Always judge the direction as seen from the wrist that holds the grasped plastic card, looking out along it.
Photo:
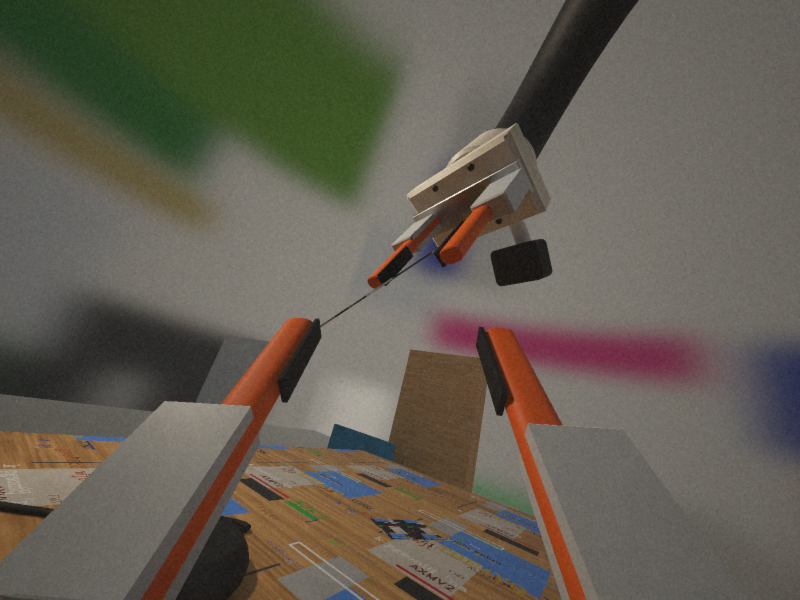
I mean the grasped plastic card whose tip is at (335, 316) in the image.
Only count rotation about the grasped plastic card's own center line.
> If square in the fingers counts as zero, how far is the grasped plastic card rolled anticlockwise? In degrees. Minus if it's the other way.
-9.8
